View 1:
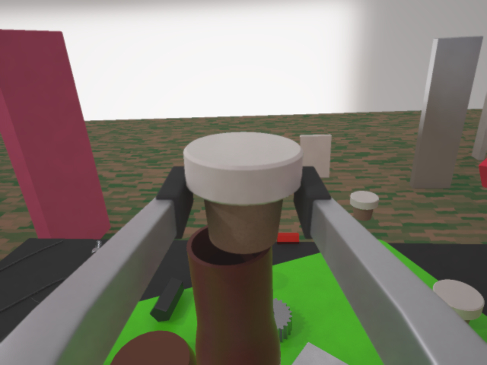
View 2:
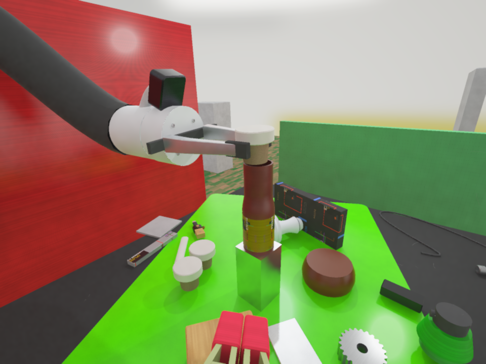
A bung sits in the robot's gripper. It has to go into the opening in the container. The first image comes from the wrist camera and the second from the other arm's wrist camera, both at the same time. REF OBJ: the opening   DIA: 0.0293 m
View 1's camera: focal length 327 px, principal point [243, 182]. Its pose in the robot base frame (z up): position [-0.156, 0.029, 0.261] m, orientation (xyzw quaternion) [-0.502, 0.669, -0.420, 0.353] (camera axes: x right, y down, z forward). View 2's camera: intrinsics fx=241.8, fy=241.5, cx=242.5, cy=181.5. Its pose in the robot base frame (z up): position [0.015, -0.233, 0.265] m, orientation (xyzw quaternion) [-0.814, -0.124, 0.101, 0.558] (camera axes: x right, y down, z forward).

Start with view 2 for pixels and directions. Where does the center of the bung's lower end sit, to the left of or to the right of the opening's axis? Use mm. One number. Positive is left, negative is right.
2.9

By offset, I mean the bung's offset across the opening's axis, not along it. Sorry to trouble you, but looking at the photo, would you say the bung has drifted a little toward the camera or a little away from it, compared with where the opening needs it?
toward

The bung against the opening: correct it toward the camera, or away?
away

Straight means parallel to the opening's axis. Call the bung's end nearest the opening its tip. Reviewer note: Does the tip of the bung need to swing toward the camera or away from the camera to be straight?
The tip needs to swing 2.7° toward the camera.

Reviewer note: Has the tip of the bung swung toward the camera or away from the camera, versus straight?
The tip has swung 2.7° away from the camera.

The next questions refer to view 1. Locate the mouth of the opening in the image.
[229, 241]

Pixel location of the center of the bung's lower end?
[243, 233]

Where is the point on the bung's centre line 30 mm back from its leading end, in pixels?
[243, 158]

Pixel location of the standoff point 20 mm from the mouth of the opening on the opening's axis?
[225, 194]

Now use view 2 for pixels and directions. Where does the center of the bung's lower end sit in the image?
[255, 160]

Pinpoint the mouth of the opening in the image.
[258, 162]

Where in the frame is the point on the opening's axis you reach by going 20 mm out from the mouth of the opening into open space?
[258, 144]

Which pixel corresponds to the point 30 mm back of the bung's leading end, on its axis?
[254, 132]

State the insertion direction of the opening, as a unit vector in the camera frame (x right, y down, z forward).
[0.03, 0.93, 0.36]

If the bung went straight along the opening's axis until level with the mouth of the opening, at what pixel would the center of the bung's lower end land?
[255, 163]

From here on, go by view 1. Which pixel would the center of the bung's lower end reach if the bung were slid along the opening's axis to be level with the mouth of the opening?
[243, 241]
